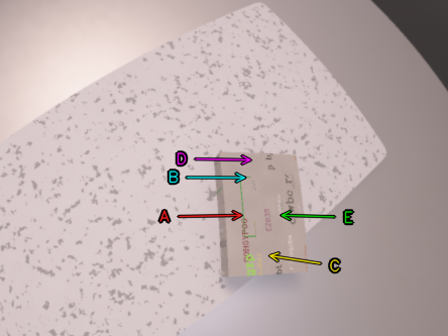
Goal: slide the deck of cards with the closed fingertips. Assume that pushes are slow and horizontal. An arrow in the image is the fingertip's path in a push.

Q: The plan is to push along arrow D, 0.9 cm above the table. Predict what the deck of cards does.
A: It slides, and turns clockwise by about 25° (seen from above).

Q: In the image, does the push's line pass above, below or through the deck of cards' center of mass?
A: Above it

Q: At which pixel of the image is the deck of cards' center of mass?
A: (261, 214)
